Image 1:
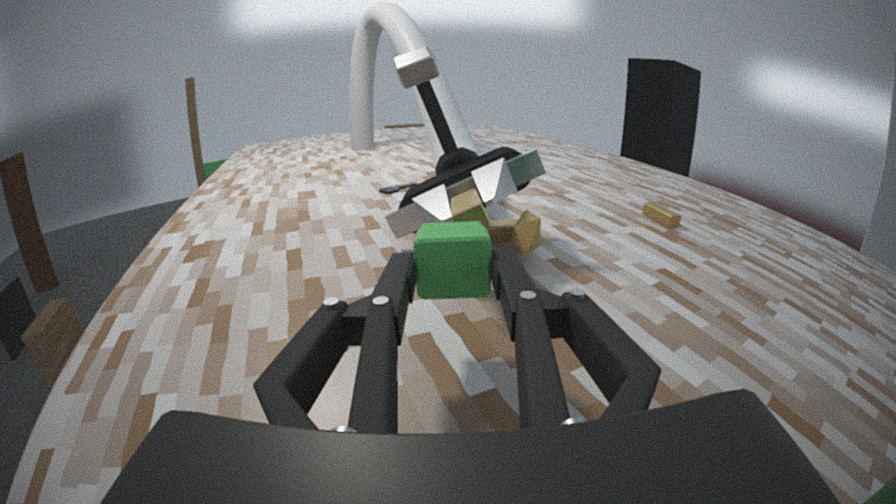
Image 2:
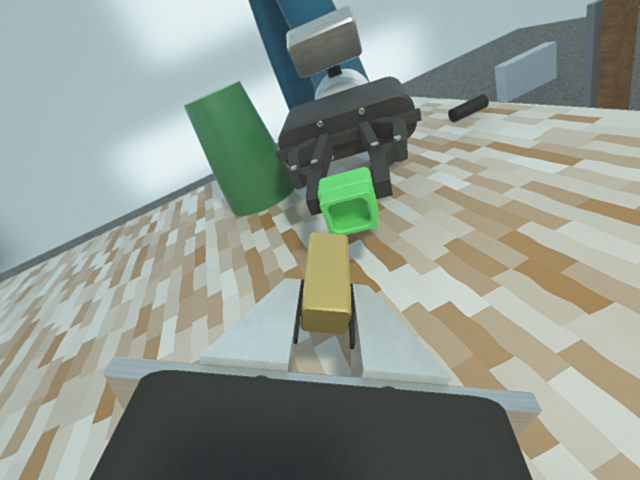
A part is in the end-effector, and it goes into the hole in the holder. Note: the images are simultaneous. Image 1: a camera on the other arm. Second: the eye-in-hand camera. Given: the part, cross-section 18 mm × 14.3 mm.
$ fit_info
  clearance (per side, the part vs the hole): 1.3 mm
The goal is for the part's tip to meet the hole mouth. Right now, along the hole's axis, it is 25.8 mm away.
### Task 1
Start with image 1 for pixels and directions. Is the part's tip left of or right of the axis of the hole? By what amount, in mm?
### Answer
Right, 10.6 mm
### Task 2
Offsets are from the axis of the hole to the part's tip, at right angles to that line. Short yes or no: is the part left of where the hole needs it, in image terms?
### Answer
No
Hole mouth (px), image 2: [349, 216]
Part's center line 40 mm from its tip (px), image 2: [325, 311]
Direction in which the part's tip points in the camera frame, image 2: [0.04, -0.62, 0.78]
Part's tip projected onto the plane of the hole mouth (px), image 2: [328, 214]
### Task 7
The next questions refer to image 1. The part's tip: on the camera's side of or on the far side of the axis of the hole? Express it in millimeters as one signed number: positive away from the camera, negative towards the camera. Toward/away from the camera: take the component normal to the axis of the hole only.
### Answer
-2.9
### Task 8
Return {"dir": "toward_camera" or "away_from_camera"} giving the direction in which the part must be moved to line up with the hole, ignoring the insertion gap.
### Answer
{"dir": "away_from_camera"}
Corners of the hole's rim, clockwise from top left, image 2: [326, 207], [364, 197], [372, 224], [335, 232]
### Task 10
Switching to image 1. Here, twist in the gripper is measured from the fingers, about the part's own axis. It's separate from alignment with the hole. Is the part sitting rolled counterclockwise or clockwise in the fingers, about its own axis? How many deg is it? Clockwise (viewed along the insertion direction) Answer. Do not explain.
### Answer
0°
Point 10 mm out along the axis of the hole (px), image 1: [452, 239]
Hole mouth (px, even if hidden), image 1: [452, 246]
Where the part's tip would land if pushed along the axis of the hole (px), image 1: [474, 237]
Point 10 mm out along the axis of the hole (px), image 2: [350, 226]
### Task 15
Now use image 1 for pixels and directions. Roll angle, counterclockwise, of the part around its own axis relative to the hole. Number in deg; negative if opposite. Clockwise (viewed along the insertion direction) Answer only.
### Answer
-23
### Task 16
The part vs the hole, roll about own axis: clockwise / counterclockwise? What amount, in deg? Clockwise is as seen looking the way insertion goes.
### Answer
Clockwise, 23°
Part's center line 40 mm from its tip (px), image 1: [467, 204]
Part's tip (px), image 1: [471, 221]
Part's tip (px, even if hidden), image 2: [327, 244]
